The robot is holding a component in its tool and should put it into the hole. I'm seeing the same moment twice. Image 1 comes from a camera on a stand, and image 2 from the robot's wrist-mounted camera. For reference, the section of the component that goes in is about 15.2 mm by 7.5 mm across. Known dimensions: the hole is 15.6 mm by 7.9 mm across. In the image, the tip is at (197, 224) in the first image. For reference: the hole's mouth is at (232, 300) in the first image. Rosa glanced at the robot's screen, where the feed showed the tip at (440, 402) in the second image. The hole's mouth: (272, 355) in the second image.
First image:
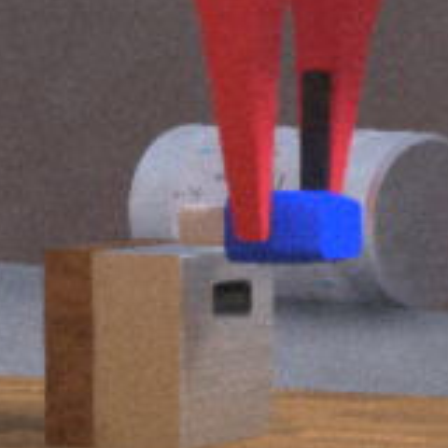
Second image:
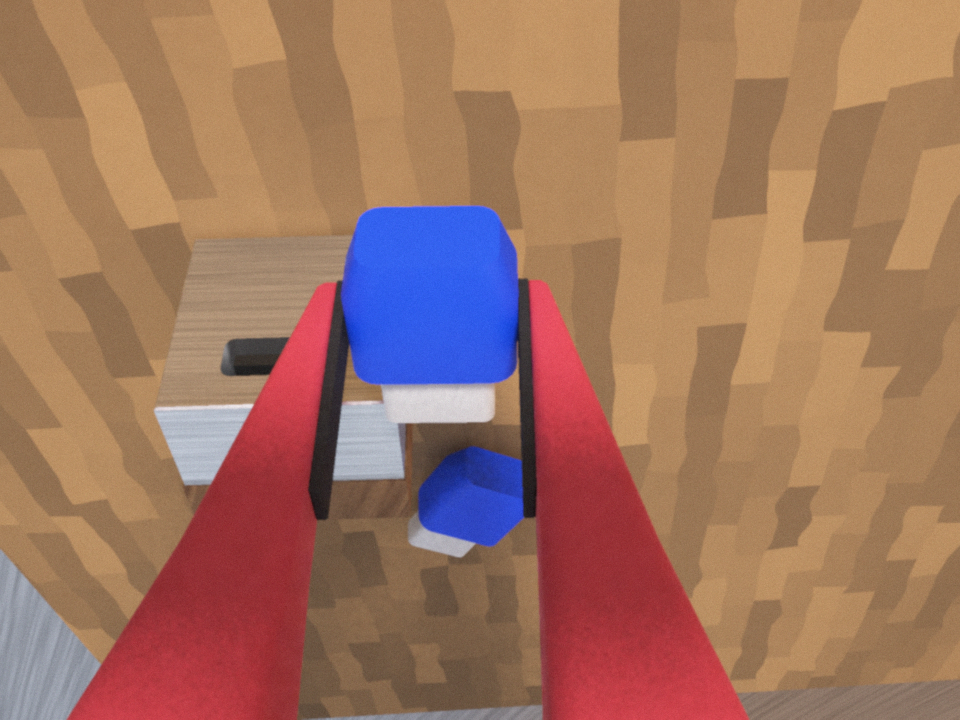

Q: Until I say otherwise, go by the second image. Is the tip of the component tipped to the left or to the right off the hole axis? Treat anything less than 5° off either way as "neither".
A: neither
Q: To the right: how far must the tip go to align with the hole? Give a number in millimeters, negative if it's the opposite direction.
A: -23.2
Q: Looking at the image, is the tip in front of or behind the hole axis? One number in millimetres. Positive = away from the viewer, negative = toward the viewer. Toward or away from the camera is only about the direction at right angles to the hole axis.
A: -21.2
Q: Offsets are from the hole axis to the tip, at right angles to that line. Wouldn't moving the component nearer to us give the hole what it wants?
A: No
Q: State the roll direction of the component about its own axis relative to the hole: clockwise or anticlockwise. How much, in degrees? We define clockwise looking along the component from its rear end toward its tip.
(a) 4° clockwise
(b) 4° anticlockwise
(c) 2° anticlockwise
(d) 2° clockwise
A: d
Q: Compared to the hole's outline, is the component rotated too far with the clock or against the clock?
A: with
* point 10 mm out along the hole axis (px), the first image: (276, 302)
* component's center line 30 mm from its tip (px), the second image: (427, 241)
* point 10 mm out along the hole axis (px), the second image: (260, 311)
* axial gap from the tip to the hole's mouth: 7.8 mm
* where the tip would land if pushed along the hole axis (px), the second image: (442, 435)
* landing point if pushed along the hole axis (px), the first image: (161, 223)
